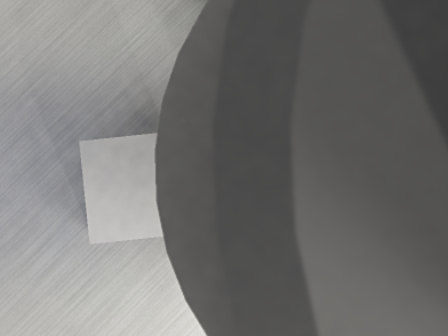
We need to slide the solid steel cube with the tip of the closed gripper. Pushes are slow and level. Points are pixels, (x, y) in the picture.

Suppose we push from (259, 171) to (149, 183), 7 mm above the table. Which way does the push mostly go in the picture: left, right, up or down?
left

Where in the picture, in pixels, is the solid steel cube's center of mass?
(132, 185)

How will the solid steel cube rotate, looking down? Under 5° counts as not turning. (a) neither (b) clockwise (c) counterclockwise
a
